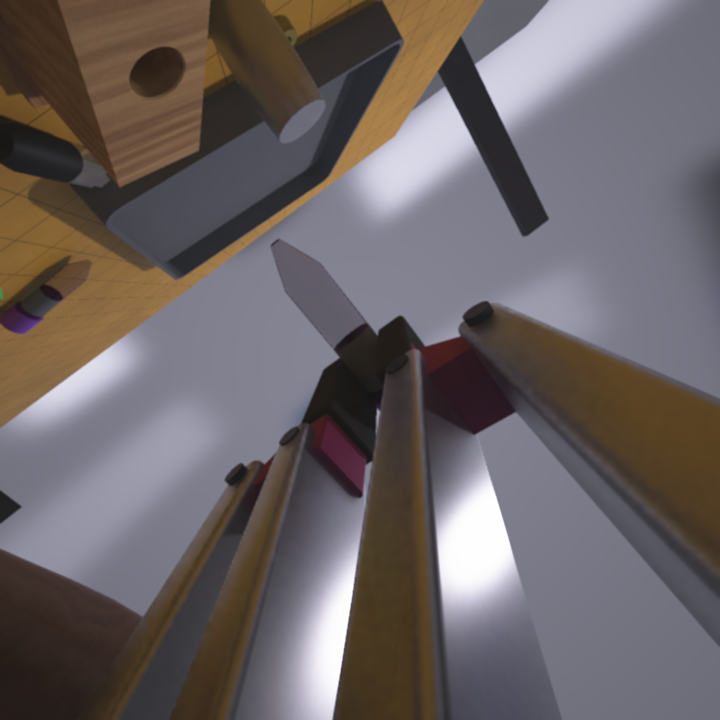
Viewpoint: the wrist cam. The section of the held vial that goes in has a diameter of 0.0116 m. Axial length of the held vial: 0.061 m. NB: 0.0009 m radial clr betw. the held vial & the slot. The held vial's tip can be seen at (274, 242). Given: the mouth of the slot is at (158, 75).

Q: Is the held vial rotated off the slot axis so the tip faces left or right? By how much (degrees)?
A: 2° left
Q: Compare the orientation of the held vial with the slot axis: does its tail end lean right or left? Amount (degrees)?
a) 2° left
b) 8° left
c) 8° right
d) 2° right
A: d
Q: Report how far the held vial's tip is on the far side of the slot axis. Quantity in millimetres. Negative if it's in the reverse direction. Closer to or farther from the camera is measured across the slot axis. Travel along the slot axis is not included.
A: -5.3
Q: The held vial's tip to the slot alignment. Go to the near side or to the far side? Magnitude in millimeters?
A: 5.3 mm to the far side
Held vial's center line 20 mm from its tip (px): (326, 306)
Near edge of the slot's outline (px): (144, 55)
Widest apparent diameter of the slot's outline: 60 px
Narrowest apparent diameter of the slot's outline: 44 px
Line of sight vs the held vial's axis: 81°
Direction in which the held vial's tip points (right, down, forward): [-0.61, -0.75, -0.26]
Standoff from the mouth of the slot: 43.3 mm
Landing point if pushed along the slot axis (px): (141, 64)
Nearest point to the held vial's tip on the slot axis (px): (281, 241)
